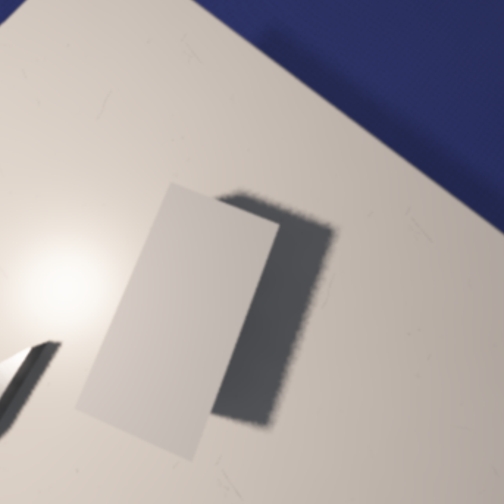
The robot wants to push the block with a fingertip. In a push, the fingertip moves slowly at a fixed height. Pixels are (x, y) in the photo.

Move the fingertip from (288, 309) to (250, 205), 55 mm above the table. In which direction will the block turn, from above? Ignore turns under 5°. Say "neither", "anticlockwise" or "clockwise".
anticlockwise

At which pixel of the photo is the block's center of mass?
(184, 308)

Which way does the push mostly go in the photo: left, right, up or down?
up
